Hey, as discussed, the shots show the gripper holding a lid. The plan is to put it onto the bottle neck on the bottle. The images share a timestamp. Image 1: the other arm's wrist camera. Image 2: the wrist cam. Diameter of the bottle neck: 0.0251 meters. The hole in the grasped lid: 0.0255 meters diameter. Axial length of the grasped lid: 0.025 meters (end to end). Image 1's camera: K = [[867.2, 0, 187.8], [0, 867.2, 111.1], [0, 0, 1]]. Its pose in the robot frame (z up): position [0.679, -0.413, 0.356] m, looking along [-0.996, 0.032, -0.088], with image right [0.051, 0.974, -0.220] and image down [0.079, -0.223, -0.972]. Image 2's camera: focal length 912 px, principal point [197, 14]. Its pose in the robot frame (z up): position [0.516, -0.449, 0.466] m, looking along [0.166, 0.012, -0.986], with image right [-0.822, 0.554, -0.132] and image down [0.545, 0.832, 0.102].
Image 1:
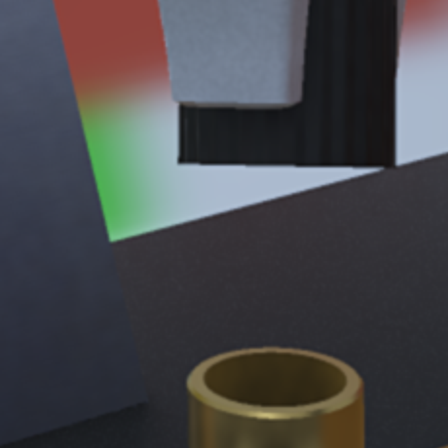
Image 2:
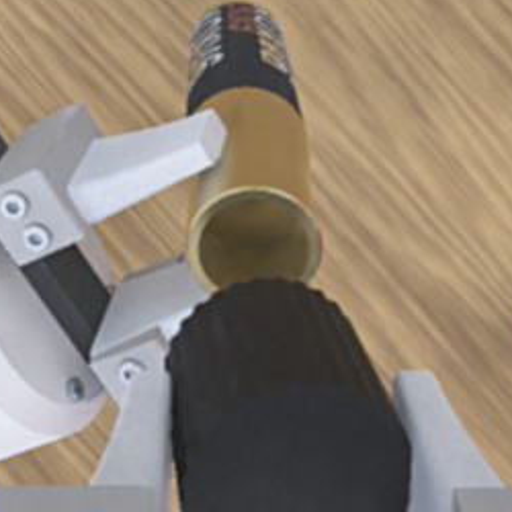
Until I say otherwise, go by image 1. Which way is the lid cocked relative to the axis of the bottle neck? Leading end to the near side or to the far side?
near side
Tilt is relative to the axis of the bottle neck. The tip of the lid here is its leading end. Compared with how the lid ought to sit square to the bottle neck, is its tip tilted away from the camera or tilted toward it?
Toward it
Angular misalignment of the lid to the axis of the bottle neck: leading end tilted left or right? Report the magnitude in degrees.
left, 1°
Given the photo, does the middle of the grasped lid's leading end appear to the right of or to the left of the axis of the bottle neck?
right
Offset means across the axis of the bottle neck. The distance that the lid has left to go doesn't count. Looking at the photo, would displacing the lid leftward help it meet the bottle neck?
Yes
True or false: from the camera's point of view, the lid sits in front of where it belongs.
True
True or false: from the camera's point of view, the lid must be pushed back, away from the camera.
True
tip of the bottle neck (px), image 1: [274, 377]
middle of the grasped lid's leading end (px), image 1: [285, 166]
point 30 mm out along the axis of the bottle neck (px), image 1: [272, 170]
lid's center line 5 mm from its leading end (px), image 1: [285, 130]
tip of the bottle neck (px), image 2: [253, 250]
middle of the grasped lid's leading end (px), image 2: [262, 367]
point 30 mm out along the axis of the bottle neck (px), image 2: [262, 353]
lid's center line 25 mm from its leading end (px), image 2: [299, 488]
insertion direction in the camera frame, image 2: [0.02, -0.27, 0.96]
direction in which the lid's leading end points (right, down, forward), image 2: [-0.12, -0.23, 0.97]
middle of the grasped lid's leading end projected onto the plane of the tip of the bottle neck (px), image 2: [253, 260]
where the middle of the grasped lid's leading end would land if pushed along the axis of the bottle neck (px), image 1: [287, 380]
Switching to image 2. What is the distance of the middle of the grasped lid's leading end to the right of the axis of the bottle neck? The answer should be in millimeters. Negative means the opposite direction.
0
